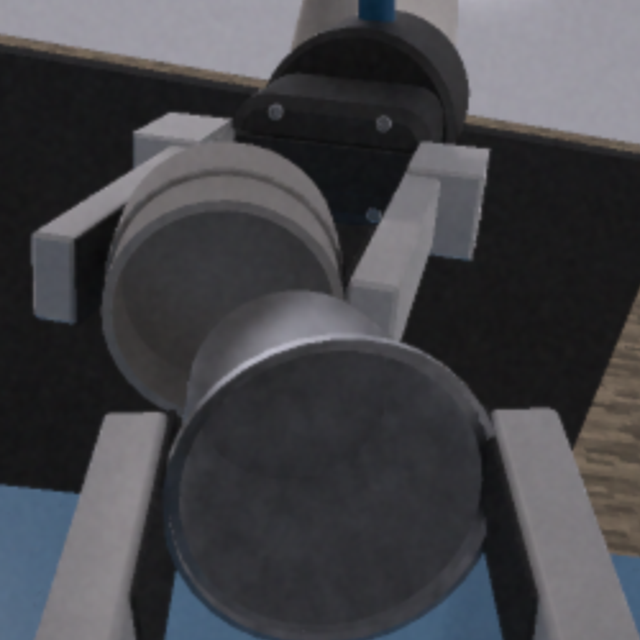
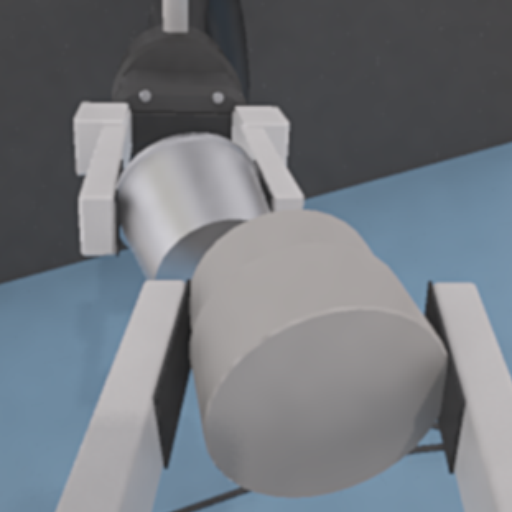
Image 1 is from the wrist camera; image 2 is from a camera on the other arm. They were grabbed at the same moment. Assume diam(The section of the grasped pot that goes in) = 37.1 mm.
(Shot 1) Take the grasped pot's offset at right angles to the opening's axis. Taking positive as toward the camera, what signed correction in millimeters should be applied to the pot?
+6 mm
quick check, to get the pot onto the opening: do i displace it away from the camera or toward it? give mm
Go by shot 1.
toward the camera, 6 mm
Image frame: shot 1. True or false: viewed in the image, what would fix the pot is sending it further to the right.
False
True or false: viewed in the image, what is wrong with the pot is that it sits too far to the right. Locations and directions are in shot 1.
True
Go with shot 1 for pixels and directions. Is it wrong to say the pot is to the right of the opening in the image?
No
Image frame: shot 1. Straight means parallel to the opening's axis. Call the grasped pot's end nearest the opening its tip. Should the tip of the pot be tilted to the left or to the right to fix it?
The tip should be tilted to the right.
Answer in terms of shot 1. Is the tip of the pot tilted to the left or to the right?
The tip is tilted to the left.
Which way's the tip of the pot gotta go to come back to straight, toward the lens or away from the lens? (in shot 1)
Toward
